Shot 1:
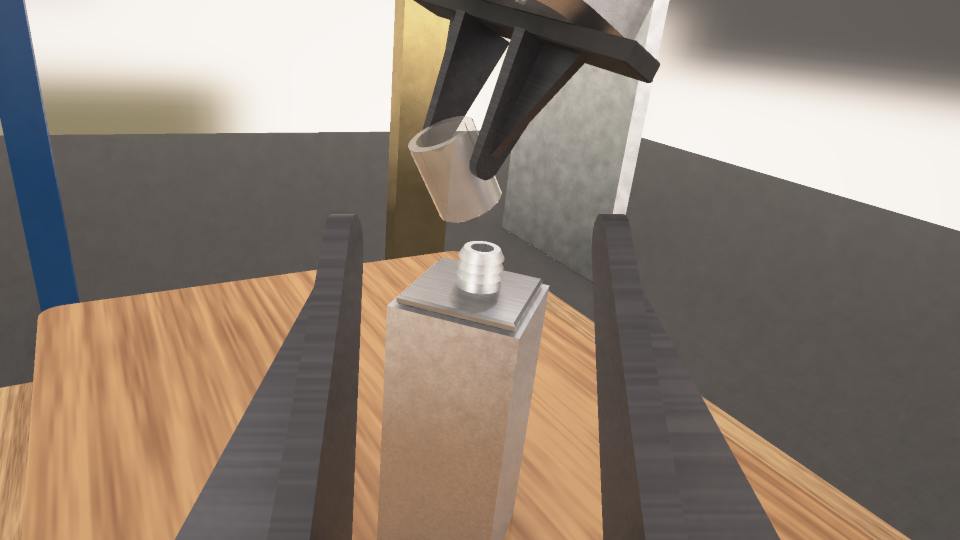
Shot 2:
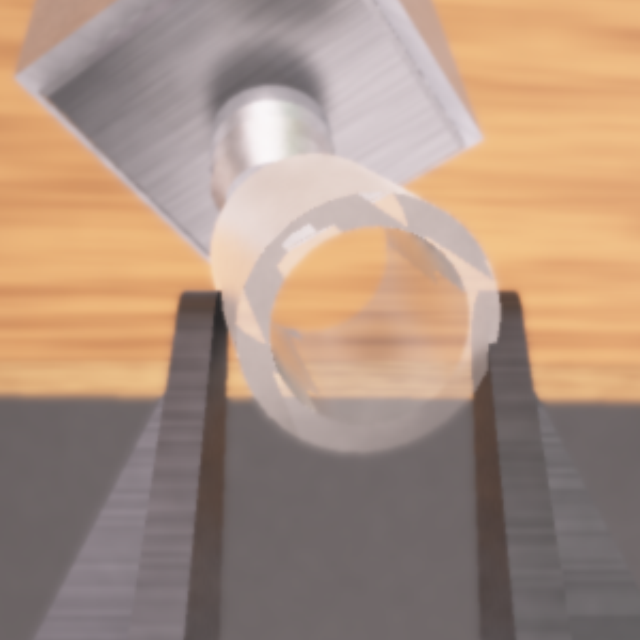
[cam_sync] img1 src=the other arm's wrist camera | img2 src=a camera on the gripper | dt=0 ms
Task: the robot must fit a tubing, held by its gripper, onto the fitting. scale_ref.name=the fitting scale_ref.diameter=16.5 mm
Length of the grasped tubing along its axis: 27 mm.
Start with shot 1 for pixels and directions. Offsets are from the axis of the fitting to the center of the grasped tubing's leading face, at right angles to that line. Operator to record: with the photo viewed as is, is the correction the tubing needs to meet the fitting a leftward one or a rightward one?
Rightward
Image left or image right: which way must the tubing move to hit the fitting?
Image right
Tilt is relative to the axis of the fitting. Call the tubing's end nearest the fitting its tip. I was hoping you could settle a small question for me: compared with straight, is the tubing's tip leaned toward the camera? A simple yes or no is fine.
No
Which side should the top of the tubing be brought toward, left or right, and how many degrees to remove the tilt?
Right, 25°
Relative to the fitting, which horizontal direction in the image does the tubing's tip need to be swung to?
Left
